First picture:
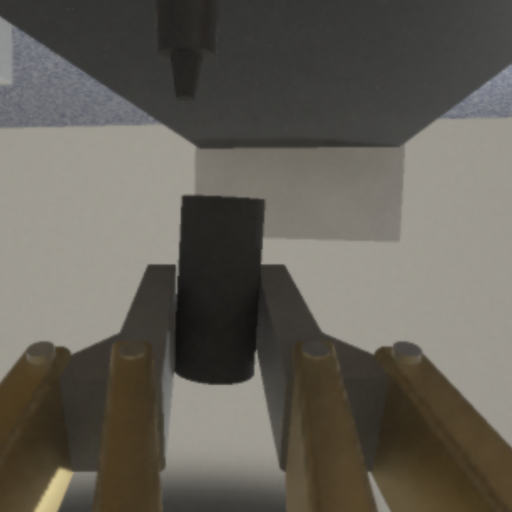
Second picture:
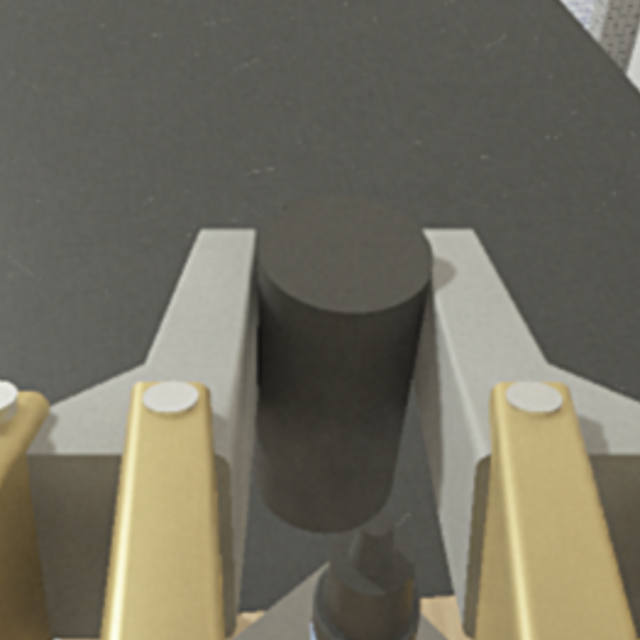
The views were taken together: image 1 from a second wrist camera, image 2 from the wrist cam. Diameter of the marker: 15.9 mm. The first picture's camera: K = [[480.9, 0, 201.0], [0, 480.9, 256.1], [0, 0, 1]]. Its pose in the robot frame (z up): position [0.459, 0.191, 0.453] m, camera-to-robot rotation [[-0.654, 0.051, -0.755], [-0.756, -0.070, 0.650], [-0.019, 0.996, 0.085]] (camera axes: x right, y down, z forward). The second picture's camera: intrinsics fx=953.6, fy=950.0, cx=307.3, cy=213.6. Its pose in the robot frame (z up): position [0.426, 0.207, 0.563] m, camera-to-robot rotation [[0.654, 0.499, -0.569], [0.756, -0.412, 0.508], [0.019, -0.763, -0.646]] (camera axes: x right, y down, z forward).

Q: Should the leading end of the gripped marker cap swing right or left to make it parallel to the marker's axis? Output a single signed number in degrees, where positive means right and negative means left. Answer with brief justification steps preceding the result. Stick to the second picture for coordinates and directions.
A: Leading end at (323, 472)
30 mm back along its center line: (339, 323)
If it were straight, that would be at (330, 325)
The difference has a component of 7.8 px right
At about 8.34 px/mm, that's 7.8 / 8.34 = 0.9 mm
Its back end leans asin(0.9 / 30) = 2° that way, so its leading end points left
=> 2

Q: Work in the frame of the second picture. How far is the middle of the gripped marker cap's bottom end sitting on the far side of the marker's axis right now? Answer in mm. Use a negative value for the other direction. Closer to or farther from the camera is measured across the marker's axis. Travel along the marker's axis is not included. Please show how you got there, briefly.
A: The second picture: leading end at (323, 472), marker at (376, 522)
The first picture: leading end at (223, 197), marker at (185, 98)
Let g be the gap along the axis, d the offset away from the second picture's camera, and s the offset to the right in the second picture
s ≈ -8.6 mm
In the second picture it looks 5.6 mm out along the axis: 0.53 g + 0.85 d + 0.04 s = 5.6
In the first picture it looks 21.8 mm out along the axis: 0.97 g + 0.23 d - 0.02 s = 21.8
Solving: g = 24.2 mm, d = -8.1 mm
=> -8.1

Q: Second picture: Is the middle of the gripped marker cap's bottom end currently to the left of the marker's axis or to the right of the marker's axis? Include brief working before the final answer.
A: Leading end at (323, 472), marker at (376, 522)
Gap along the axis ≈ 24.1 mm
Pushed straight on, it lands at (318, 562)
Its miss has a component of 54.1 px left
Scale that way ≈ 6.29 px/mm
Offset = 54.1 / 6.29 = 8.6 mm
=> Left
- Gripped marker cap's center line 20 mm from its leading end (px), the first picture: (218, 281)
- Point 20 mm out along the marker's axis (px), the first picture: (184, 181)
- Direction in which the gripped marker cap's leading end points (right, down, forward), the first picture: [0.05, -0.99, -0.10]
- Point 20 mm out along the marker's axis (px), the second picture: (385, 448)
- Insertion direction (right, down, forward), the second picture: [-0.02, 0.76, 0.65]
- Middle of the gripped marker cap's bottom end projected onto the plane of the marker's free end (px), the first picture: (225, 91)
